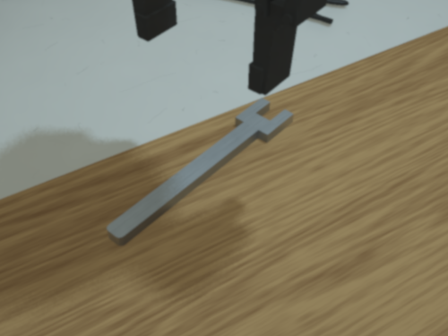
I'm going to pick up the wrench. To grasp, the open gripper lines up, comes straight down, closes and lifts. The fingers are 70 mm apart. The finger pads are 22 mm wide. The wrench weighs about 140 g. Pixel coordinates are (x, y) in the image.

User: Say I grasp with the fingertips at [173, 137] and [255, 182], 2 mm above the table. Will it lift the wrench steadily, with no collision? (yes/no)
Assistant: yes
